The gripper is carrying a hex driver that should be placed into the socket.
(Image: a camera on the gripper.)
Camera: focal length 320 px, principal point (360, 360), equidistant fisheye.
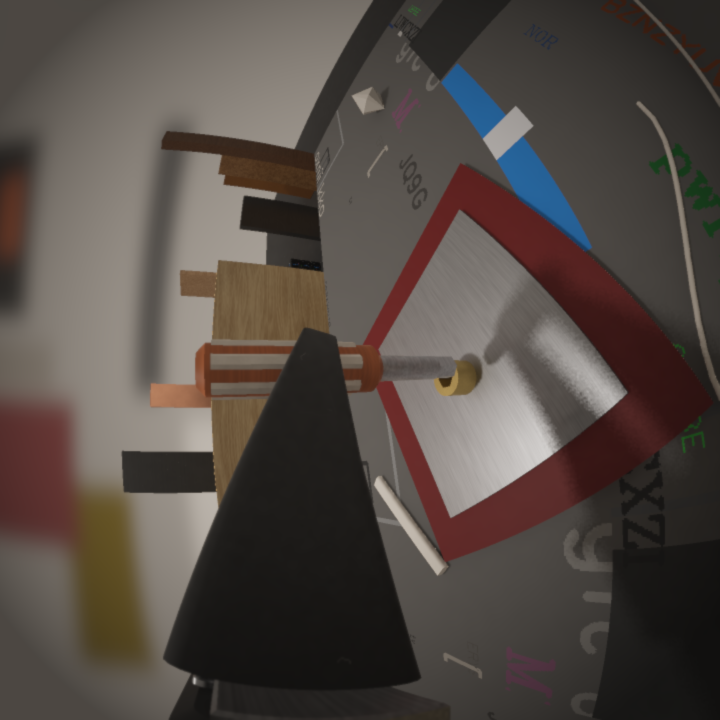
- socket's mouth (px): (445, 377)
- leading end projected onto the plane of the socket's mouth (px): (462, 367)
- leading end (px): (450, 367)
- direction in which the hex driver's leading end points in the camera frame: [0.90, 0.00, 0.43]

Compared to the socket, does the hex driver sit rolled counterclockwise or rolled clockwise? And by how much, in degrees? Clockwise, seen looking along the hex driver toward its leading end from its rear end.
0°
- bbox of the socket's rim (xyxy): [438, 368, 452, 387]

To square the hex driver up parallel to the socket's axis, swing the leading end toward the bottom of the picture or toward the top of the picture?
down

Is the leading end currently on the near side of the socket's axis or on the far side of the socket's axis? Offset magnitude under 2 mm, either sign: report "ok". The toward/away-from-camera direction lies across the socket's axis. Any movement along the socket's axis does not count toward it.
near side

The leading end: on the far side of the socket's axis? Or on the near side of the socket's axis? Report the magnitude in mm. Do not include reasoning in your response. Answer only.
near side, 11.2 mm
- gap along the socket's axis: 7.4 mm

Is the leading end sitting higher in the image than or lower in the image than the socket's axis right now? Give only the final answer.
higher
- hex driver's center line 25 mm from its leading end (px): (403, 368)
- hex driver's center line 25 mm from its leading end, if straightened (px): (404, 366)
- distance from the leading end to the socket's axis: 12.2 mm
